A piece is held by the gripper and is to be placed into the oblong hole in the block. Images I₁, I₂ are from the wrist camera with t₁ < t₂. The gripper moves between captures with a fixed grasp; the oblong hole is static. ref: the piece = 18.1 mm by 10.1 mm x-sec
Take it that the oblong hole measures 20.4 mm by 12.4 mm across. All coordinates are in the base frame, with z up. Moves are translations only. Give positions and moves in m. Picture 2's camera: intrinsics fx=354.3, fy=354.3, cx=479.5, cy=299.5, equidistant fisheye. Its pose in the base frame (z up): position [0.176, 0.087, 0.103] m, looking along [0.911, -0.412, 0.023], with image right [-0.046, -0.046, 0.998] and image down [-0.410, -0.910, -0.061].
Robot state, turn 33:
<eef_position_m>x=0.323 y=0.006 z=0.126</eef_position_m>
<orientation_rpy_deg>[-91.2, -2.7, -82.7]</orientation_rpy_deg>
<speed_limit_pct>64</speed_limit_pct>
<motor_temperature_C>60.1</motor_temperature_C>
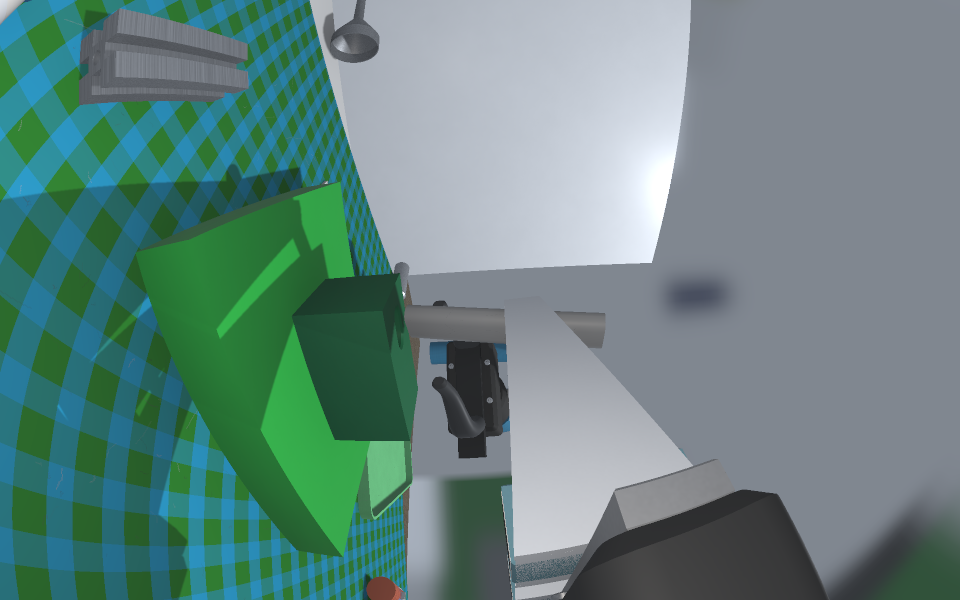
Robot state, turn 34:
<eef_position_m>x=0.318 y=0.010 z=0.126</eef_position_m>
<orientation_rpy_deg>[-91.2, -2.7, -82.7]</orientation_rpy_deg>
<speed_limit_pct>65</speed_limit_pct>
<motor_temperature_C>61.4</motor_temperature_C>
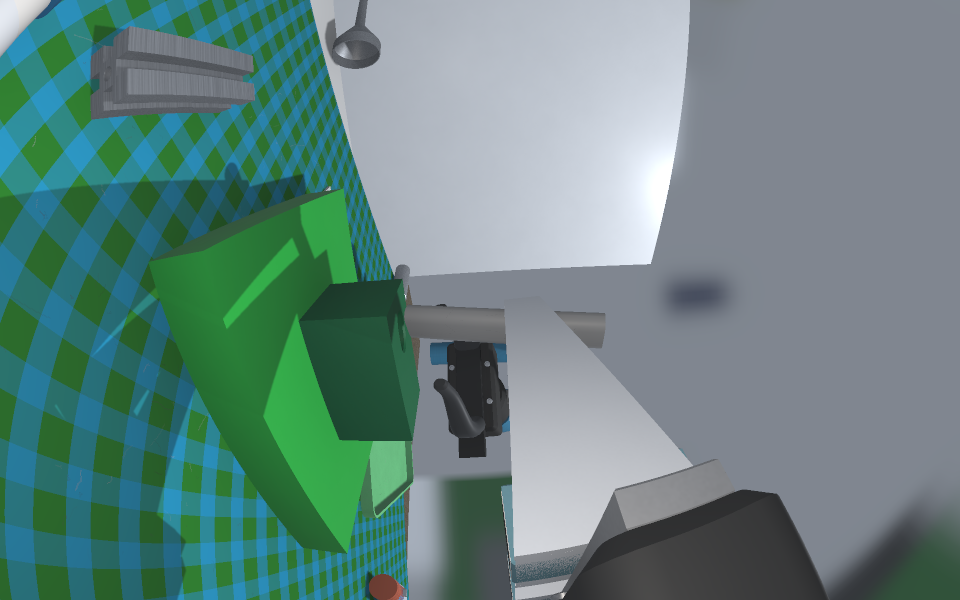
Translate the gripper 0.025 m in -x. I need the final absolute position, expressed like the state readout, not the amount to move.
x=0.293 y=0.010 z=0.126

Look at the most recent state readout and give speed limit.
65%

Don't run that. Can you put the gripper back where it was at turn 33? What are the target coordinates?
x=0.323 y=0.006 z=0.126
